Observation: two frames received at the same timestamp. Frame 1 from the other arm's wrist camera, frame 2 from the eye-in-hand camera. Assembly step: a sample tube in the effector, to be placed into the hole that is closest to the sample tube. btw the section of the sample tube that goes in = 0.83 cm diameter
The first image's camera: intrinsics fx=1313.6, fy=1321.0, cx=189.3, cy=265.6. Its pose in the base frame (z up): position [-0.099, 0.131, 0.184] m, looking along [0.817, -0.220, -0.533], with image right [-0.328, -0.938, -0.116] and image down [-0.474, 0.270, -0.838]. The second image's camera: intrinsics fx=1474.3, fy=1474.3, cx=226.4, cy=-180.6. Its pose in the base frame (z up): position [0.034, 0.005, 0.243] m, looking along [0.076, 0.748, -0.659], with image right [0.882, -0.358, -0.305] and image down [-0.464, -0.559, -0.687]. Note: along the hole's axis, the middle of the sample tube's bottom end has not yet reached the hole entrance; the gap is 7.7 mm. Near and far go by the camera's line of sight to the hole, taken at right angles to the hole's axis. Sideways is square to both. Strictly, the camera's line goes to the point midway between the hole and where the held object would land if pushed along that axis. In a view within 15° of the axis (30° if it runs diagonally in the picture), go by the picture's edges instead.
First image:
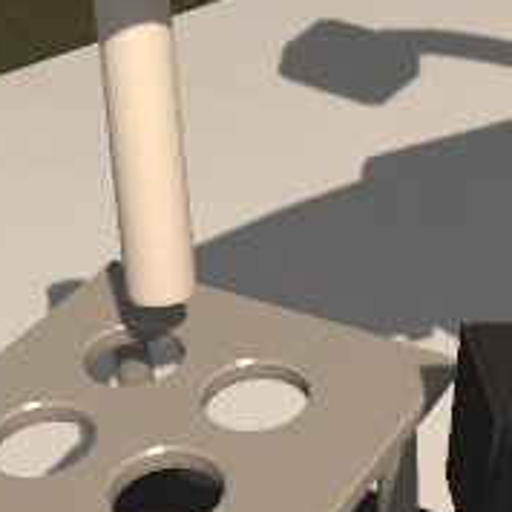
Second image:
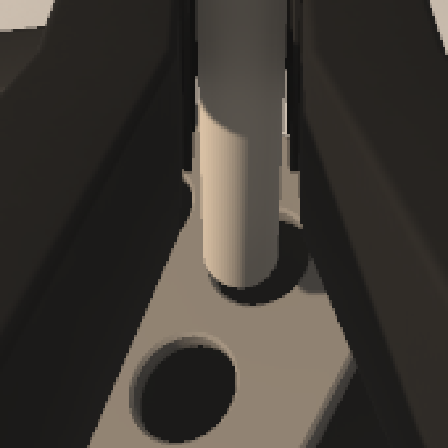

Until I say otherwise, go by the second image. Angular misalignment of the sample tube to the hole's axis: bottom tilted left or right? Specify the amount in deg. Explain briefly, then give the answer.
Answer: Bottom at [240, 257]
30 mm back along its center line: [241, 100]
If it were straight, that would be at [149, 107]
The difference has a component of 82.0 px right
At about 10.25 px/mm, that's 82.0 / 10.25 = 8.0 mm
Its tail end leans asin(8.0 / 30) = 15° that way, so its bottom points left
Final answer: Left, 15°
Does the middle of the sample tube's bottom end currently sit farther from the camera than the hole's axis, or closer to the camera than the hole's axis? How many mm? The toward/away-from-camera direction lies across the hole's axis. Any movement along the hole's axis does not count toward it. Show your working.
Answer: The second image: bottom at [240, 257], hole at [259, 254]
The first image: bottom at [162, 296], hole at [133, 352]
Let g be the gap along the axis, d the offset away from the second image's camera, and s the offset to the right in the second image
s ≈ -2.0 mm
In the second image it looks 0.9 mm out along the axis: 0.55 g + 0.83 d + 0.01 s = 0.9
In the first image it looks 5.8 mm out along the axis: 0.81 g - 0.16 d + 0.56 s = 5.8
Solving: g = 7.7 mm, d = -4.0 mm
Final answer: Closer, 4.0 mm
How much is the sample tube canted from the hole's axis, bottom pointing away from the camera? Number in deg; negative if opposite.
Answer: 8
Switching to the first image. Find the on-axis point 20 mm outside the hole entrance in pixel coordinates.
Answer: [108, 208]
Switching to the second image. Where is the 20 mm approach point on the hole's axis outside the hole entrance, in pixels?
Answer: [206, 164]
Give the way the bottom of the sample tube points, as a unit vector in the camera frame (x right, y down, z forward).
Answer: [0.00, 0.72, 0.69]
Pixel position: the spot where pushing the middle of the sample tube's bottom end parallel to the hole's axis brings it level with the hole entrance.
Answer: [260, 290]
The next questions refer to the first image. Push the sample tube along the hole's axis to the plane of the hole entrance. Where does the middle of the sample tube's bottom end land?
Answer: [170, 350]
